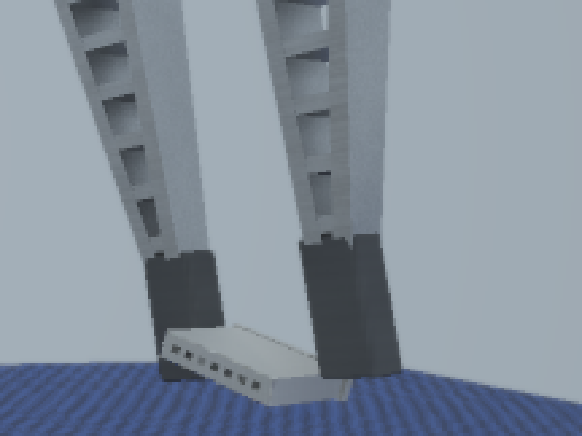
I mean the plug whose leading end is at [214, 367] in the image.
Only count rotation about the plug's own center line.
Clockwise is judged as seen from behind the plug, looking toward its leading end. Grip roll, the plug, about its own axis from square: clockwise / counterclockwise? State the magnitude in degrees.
Counterclockwise, 25.3°
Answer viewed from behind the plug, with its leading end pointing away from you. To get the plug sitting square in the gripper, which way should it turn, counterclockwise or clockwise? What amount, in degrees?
Clockwise, 25.3°
